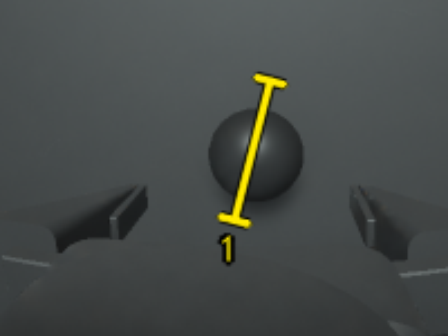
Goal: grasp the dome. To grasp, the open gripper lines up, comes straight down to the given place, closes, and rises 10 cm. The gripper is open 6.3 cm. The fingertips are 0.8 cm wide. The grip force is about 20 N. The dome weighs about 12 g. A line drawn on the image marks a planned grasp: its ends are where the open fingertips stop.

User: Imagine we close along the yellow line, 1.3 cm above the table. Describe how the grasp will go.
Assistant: It slips out of the fingers as they lift.
